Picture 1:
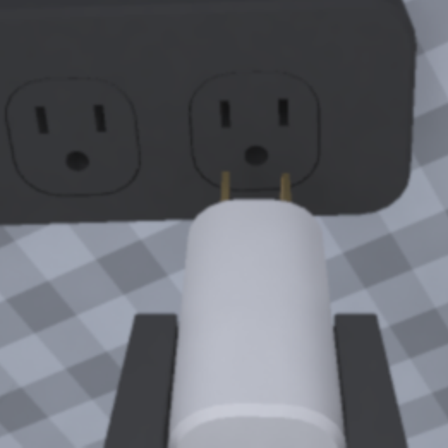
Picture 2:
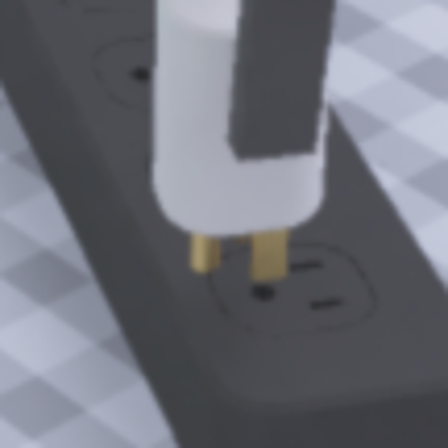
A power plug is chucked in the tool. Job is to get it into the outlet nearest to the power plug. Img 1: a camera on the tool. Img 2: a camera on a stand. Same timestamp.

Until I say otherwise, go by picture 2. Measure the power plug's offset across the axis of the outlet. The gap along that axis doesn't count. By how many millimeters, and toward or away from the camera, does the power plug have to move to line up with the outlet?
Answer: 4 mm away from the camera.
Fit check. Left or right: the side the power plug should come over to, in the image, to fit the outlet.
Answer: Right
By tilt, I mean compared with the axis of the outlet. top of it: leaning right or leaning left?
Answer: left
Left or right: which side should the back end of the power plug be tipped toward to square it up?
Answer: Right
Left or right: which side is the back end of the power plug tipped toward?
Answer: Left
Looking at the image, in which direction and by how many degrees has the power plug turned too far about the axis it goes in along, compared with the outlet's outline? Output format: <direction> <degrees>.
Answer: clockwise 4
